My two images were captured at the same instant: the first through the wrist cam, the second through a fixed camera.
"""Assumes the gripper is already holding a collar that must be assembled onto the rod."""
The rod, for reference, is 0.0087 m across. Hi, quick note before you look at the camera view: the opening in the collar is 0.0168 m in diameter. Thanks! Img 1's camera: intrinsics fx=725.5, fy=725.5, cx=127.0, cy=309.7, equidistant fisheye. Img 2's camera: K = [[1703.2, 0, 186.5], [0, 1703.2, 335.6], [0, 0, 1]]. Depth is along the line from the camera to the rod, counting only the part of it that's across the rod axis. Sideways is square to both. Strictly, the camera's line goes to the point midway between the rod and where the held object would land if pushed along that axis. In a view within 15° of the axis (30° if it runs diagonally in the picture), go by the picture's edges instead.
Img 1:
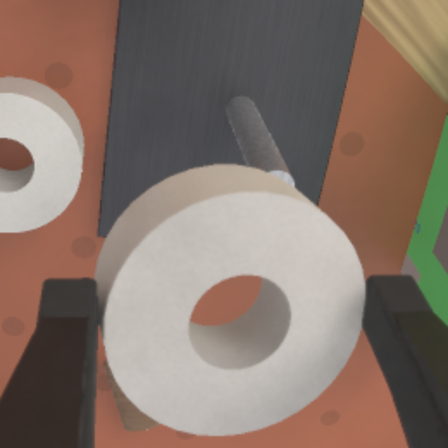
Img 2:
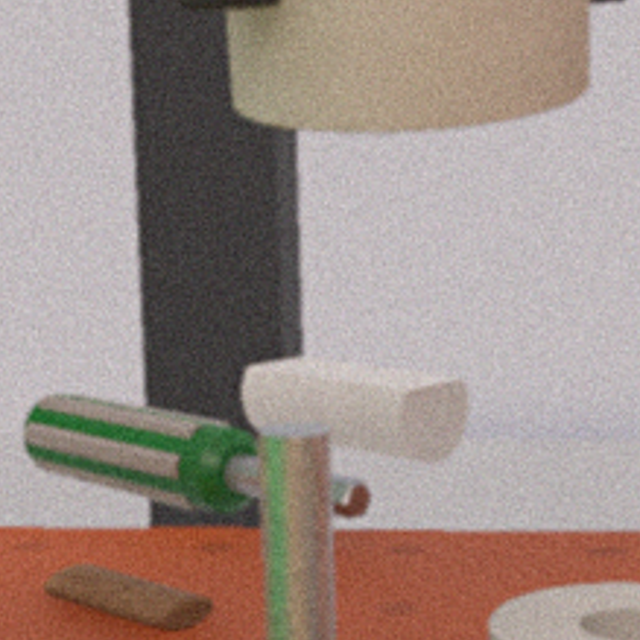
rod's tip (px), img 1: (276, 188)
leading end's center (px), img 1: (216, 283)
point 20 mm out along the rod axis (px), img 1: (294, 230)
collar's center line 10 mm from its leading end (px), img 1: (231, 308)
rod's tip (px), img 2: (294, 429)
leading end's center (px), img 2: (409, 92)
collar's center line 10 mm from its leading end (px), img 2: (406, 10)
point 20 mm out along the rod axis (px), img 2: (289, 264)
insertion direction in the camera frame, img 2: [0.04, 0.99, 0.14]
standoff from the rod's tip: 39.5 mm
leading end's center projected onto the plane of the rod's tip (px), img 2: (415, 410)
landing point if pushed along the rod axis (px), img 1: (195, 186)

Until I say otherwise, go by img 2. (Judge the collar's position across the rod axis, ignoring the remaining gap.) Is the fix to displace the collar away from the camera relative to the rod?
No

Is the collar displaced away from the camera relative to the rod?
Yes

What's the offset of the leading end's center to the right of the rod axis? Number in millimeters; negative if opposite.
14.9

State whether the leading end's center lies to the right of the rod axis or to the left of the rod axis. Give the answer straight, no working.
right

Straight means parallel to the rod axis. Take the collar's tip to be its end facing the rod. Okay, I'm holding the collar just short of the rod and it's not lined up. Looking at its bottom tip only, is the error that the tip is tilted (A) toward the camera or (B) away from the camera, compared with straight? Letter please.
B

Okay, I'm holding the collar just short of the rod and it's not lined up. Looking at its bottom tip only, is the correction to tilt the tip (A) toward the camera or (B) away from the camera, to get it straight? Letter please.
A

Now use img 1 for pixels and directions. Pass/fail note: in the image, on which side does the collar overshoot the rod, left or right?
Left

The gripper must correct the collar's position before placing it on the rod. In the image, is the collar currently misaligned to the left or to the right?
To the left
